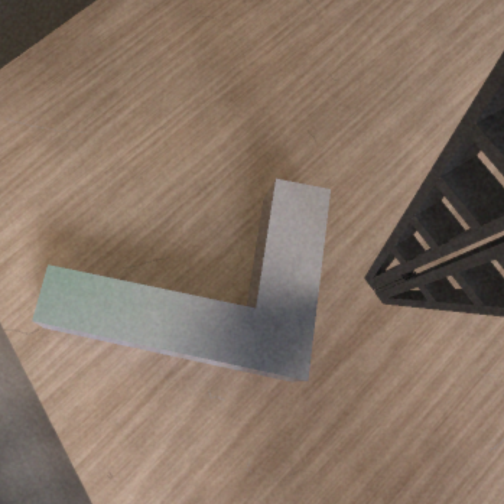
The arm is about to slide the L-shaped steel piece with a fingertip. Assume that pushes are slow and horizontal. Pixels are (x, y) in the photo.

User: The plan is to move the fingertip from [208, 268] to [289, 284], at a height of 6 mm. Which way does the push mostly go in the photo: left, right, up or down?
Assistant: right

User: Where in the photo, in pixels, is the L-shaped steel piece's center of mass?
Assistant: [213, 299]

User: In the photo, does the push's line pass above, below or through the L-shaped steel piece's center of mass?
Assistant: Above it

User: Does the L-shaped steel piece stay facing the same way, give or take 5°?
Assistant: No
